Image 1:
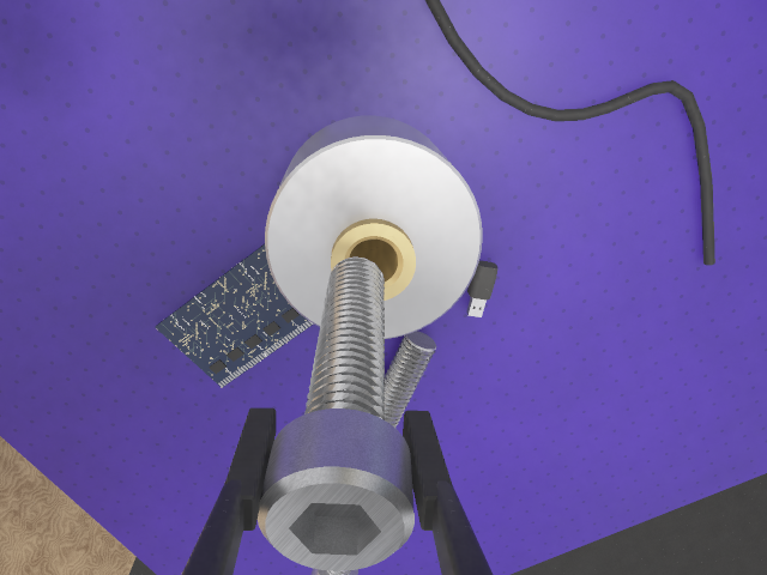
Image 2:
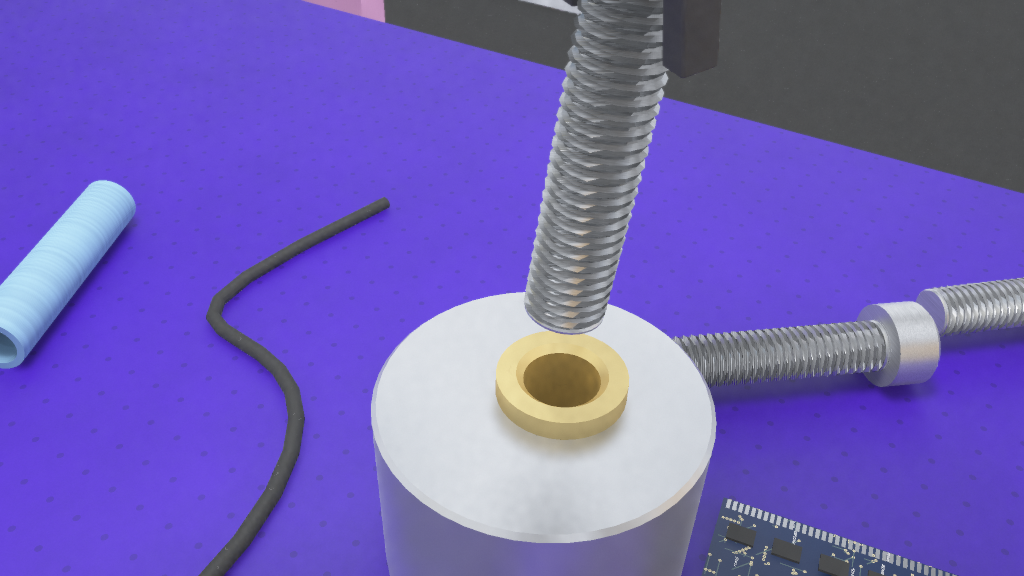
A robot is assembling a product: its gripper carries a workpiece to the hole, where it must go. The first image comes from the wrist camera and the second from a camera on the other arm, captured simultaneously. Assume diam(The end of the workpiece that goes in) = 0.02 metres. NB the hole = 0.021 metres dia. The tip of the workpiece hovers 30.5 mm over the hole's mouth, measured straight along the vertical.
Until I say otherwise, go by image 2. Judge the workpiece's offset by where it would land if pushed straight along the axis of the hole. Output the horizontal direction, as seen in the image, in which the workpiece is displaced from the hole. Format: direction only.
left
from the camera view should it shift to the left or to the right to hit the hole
to the right
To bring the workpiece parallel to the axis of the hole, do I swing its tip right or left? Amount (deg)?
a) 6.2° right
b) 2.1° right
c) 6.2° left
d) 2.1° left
a
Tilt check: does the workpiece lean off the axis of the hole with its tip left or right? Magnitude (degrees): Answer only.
left, 6.2°
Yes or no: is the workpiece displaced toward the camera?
Yes
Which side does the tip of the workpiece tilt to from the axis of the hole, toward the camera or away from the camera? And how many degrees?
0.0°
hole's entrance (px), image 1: [373, 264]
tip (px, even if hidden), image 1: [356, 280]
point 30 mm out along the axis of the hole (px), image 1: [377, 296]
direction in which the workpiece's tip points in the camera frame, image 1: [0.00, -0.50, 0.87]
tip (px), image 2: [563, 309]
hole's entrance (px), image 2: [562, 373]
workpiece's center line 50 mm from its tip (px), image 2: [605, 119]
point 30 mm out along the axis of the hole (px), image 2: [569, 285]
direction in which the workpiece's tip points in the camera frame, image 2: [-0.13, 0.78, 0.61]
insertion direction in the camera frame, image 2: [-0.03, 0.79, 0.61]
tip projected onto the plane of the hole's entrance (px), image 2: [556, 400]
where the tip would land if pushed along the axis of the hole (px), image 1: [355, 249]
